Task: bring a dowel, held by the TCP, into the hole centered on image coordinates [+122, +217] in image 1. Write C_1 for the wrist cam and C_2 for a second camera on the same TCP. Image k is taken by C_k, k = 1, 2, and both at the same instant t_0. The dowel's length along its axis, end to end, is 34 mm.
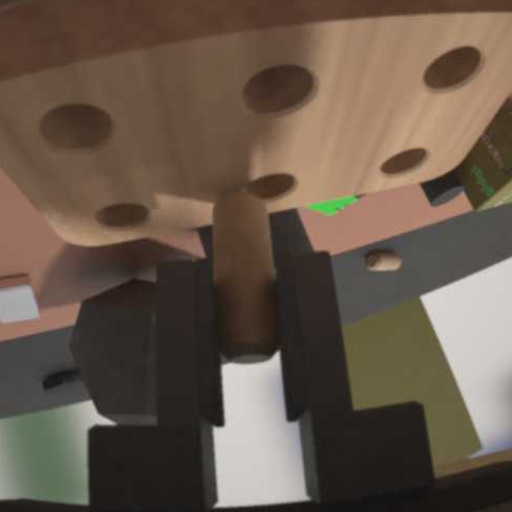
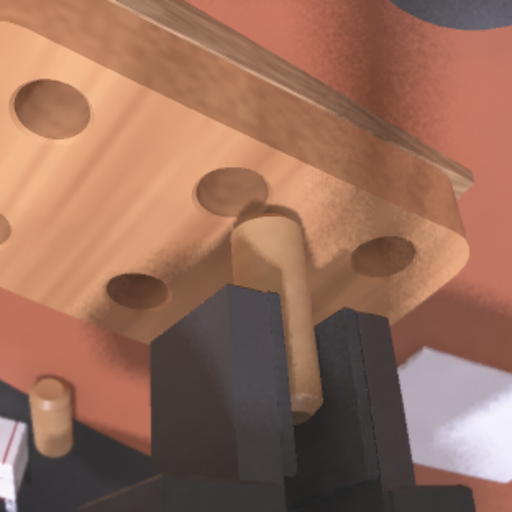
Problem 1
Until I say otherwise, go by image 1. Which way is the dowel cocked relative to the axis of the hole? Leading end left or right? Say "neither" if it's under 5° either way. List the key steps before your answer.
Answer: Leading end at (239, 201)
30 mm back along its center line: (248, 337)
If it were straight, that would be at (272, 337)
The difference has a component of 24.2 px left
At about 5.24 px/mm, that's 24.2 / 5.24 = 4.6 mm
Its back end leans asin(4.6 / 30) = 9° that way, so its leading end points right
Final answer: Right
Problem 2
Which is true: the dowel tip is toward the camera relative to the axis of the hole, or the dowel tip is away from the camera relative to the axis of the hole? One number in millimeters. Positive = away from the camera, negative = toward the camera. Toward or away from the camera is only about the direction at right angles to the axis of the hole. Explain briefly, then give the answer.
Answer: Image 1: leading end at (239, 201), hole at (122, 217)
Image 2: leading end at (264, 225), hole at (383, 260)
Let g be the gap along the axis, d the offset away from image 1's camera, and s the offset to the right in image 1
s ≈ 25.7 mm
In image 1 it looks -0.8 mm out along the axis: 0.9 g + 0.44 d - 0.06 s = -0.8
In image 2 it looks -9.4 mm out along the axis: 0.79 g - 0.4 d - 0.47 s = -9.4
Solving: g = 2.1 mm, d = -2.6 mm
Final answer: -2.6
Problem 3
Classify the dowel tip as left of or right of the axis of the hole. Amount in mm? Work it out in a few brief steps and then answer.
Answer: Leading end at (239, 201), hole at (122, 217)
Gap along the axis ≈ 2.2 mm
Pushed straight in, it lands at (237, 192)
Its miss has a component of 118.2 px right
Scale that way ≈ 4.59 px/mm
Offset = 118.2 / 4.59 = 25.8 mm
Final answer: 25.8 mm right
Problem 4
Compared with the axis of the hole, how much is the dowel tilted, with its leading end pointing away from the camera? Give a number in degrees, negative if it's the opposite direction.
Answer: 5
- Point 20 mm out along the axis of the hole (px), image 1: (133, 305)
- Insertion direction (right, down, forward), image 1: [-0.23, -0.87, 0.43]
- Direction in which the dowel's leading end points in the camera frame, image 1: [-0.08, -0.84, 0.53]
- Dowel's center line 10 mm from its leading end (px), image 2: (270, 277)
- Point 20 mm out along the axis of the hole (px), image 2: (397, 351)
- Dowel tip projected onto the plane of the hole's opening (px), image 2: (264, 216)
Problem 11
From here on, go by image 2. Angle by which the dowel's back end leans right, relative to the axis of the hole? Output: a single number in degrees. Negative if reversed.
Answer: 3
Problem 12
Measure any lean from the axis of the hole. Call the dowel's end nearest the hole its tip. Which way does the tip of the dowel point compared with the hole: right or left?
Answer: Left
